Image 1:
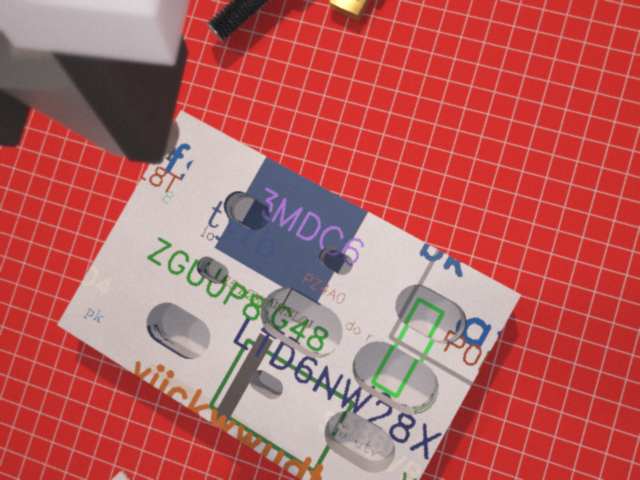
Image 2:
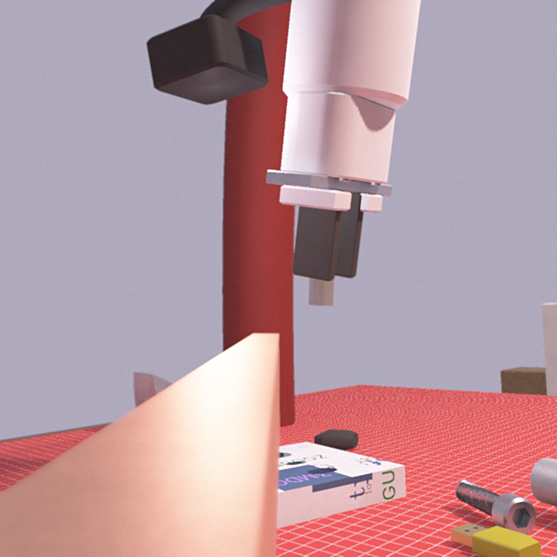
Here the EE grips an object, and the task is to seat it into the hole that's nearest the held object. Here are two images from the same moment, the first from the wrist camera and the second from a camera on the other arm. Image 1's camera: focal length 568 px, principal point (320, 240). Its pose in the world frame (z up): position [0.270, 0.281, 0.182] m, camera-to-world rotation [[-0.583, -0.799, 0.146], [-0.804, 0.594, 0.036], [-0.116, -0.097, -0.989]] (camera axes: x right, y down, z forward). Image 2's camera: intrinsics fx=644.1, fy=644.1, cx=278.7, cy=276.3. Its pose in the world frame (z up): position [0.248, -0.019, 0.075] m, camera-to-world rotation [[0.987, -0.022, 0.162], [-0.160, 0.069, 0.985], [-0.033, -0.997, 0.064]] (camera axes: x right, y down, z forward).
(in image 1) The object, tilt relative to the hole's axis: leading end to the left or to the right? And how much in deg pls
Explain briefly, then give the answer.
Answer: Leading end at (139, 133)
30 mm back along its center line: (39, 61)
If it were straight, that would be at (47, 73)
The difference has a component of 8.9 px to the left
At about 6.73 px/mm, that's 8.9 / 6.73 = 1.3 mm
Its rear end leans asin(1.3 / 30) = 2° that way, so its leading end points to the right
Answer: right, 2°
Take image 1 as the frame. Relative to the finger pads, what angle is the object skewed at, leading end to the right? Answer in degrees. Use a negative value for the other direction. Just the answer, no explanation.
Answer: +8
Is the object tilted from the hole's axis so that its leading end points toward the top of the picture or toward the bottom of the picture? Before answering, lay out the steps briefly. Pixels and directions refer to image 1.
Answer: Leading end at (139, 133)
30 mm back along its center line: (39, 61)
If it were straight, that would be at (47, 73)
The difference has a component of 12.1 px toward the top of the picture
At about 6.94 px/mm, that's 12.1 / 6.94 = 1.7 mm
Its rear end leans asin(1.7 / 30) = 3° that way, so its leading end points toward the bottom of the picture
Answer: down
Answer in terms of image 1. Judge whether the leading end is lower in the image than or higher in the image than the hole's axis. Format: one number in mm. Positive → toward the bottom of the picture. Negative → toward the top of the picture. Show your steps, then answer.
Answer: Leading end at (139, 133), hole at (246, 210)
Gap along the axis ≈ 82.7 mm
Pushed straight in, it lands at (245, 203)
Its miss has a component of 7.1 px toward the top of the picture
Scale that way ≈ 2.96 px/mm
Offset = 7.1 / 2.96 = 2.4 mm
Answer: -2.4
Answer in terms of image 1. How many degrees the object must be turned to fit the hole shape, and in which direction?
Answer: 23° clockwise
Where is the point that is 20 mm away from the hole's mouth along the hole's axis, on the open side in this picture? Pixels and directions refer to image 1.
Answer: (230, 200)
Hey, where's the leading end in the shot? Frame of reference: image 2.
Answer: (321, 305)
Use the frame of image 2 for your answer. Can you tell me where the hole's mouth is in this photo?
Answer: (322, 470)
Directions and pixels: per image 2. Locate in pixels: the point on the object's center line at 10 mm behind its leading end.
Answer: (321, 285)
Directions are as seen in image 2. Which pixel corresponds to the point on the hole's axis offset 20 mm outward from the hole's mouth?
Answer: (320, 430)
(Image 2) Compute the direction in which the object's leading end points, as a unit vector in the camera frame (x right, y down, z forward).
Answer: [-0.04, 1.00, -0.08]
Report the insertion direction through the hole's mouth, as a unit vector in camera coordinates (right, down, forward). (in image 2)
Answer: [0.03, 1.00, -0.06]
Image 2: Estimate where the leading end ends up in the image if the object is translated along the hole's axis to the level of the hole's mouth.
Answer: (327, 471)
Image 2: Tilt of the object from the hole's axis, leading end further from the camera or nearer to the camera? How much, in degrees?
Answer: nearer, 1°
